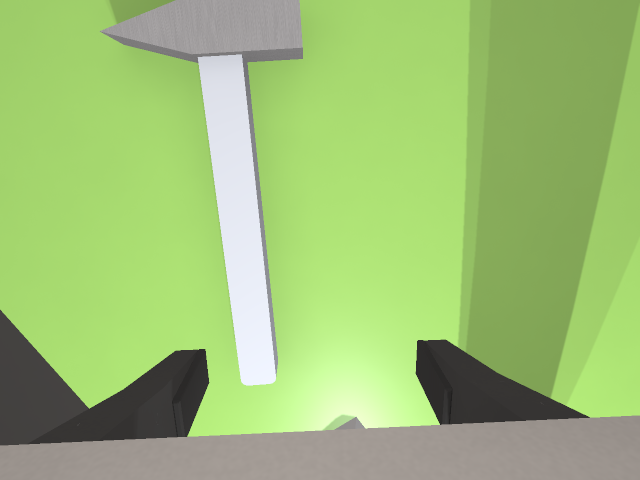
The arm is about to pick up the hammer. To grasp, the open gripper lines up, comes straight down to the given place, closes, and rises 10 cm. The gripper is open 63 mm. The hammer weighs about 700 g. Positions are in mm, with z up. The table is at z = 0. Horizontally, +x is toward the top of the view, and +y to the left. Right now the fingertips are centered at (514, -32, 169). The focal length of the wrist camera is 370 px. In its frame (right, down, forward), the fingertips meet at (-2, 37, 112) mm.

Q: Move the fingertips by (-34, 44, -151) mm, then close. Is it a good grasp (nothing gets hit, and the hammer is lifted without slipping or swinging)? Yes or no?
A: No

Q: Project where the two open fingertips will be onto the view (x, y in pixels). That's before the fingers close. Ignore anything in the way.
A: (204, 286) and (292, 283)

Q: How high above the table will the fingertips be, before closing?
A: 17 mm

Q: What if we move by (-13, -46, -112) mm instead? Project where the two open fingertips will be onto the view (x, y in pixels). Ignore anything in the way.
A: (333, 276) and (435, 272)

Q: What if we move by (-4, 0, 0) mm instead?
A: (208, 377) and (415, 368)

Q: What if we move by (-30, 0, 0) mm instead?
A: (215, 449) and (409, 439)
